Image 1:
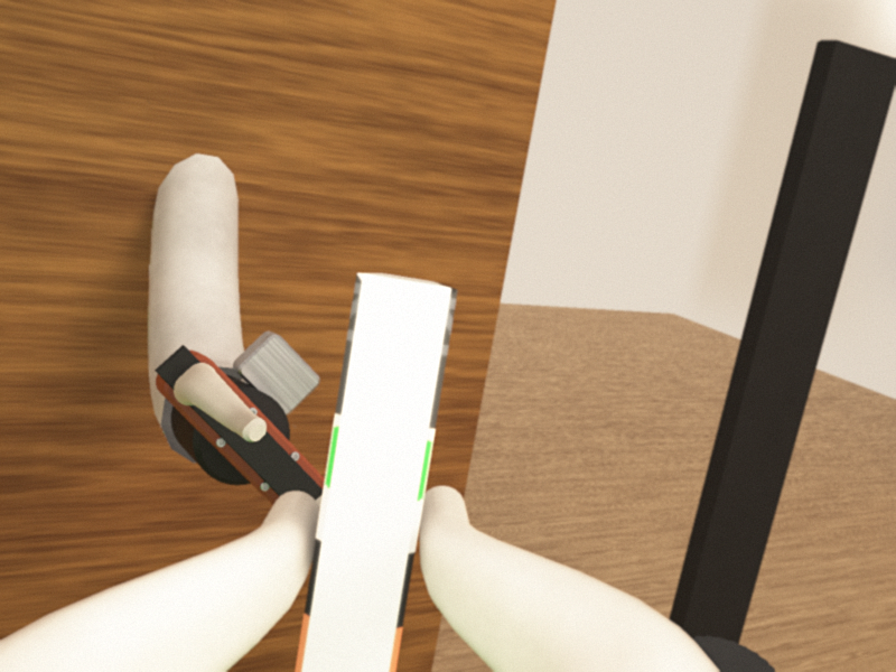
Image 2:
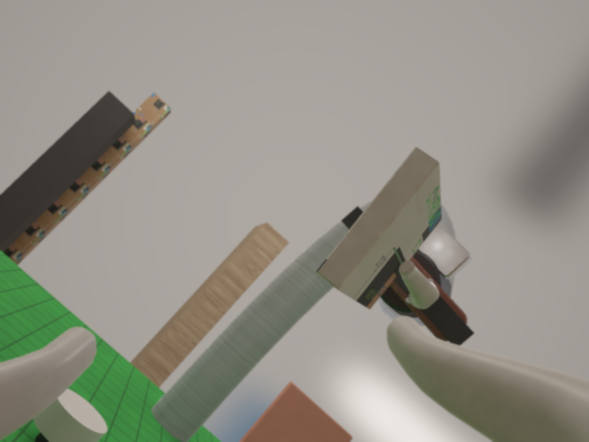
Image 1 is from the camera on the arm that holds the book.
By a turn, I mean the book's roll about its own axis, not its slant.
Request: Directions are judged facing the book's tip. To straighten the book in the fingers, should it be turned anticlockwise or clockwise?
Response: clockwise
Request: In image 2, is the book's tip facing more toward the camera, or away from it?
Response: toward
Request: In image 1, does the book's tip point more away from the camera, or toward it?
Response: away
